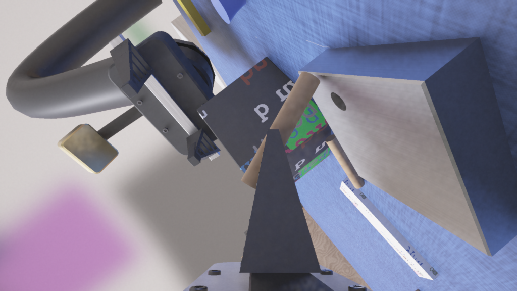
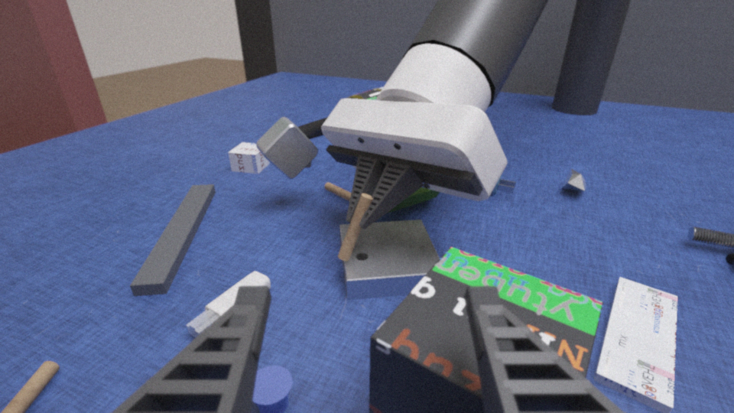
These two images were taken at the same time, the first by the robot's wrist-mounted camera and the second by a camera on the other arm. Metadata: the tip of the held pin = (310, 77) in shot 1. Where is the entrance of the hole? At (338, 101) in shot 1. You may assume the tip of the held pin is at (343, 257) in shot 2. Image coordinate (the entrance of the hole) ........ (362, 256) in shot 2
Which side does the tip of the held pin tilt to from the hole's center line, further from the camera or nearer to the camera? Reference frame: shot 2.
nearer

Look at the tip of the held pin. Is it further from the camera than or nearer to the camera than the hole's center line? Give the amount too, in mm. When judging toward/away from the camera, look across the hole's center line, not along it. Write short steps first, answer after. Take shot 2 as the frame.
Shot 2: tip at (343, 257), hole at (362, 256)
Shot 1: tip at (310, 77), hole at (338, 101)
Let g be the gap along the axis, d the offset away from shot 2's camera, and s the offset to the right in shot 2
s ≈ -13.0 mm
In shot 2 it looks -0.6 mm out along the axis: 0.8 g + 0.6 d + 0.02 s = -0.6
In shot 1 it looks 2.3 mm out along the axis: 0.93 g - 0.3 d + 0.18 s = 2.3
Solving: g = 3.4 mm, d = -5.0 mm
Final answer: 5.0 mm nearer

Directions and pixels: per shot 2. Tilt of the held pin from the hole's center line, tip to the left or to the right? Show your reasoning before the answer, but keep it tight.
Tip at (343, 257)
30 mm back along its center line: (358, 219)
If it were straight, that would be at (342, 220)
The difference has a component of 16.1 px to the right
At about 1.52 px/mm, that's 16.1 / 1.52 = 10.6 mm
Its tail end leans asin(10.6 / 30) = 21° that way, so its tip points to the left
Final answer: left

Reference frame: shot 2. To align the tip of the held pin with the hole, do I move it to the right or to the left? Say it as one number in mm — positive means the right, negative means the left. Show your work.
Tip at (343, 257), hole at (362, 256)
Gap along the axis ≈ 3.3 mm
Pushed straight in, it lands at (343, 261)
Its miss has a component of 18.6 px to the left
Scale that way ≈ 1.43 px/mm
Offset = 18.6 / 1.43 = 13.0 mm
Final answer: 13.0
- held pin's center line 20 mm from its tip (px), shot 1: (285, 122)
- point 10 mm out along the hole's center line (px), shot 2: (362, 245)
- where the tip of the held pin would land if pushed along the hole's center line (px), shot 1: (317, 72)
